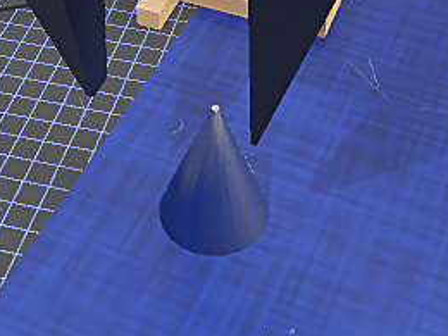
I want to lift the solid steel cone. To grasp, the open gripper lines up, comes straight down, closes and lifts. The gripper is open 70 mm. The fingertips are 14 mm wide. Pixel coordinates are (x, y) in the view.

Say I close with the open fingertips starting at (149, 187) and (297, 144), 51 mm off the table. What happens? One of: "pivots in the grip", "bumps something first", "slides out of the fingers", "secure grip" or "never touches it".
slides out of the fingers
